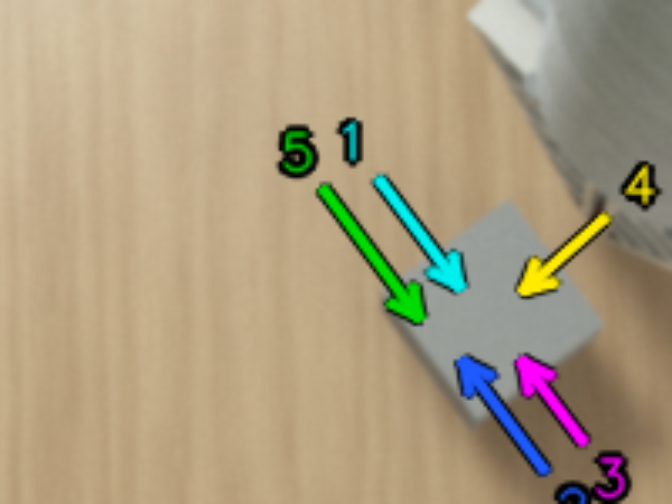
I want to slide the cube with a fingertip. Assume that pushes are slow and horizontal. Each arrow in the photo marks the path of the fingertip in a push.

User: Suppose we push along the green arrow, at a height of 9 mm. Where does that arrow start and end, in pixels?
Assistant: From (324, 190) to (418, 316)

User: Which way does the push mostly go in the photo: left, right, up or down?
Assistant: down

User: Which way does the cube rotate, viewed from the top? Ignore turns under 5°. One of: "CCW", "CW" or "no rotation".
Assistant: CCW
